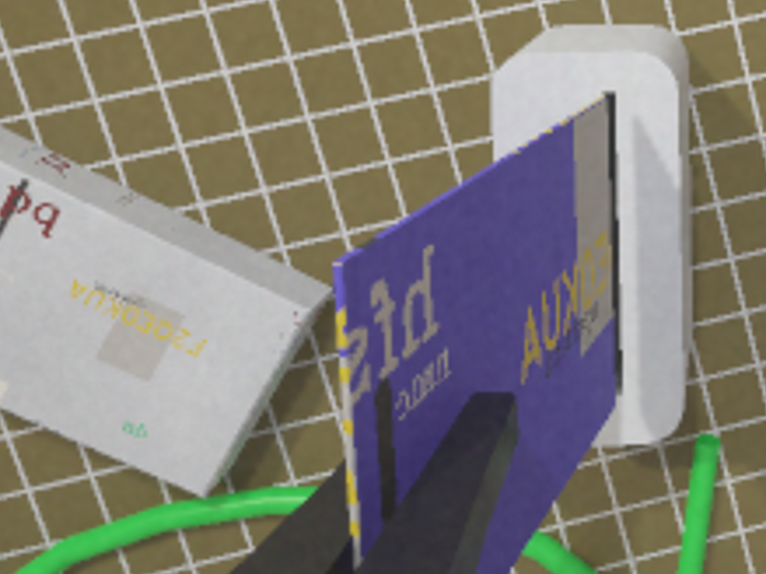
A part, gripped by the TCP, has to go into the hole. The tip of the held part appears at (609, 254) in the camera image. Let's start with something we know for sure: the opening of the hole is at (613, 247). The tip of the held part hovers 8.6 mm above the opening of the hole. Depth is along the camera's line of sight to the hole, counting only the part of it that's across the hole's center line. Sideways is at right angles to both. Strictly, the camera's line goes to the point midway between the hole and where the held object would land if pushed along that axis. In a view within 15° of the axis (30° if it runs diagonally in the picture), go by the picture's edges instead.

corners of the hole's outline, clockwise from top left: (602, 95), (614, 95), (622, 393), (611, 394)
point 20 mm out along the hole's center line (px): (599, 286)
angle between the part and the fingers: 7.4 deg
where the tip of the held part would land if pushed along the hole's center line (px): (614, 239)
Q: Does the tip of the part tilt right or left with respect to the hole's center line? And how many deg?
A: 9.3 deg right
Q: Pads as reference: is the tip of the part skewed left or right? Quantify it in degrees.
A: 4.1 deg right
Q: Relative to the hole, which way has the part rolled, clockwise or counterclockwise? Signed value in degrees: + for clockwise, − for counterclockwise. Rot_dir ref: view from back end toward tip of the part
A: 0.0
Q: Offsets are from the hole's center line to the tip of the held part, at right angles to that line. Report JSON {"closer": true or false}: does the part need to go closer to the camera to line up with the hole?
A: {"closer": false}
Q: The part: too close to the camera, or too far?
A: Too close
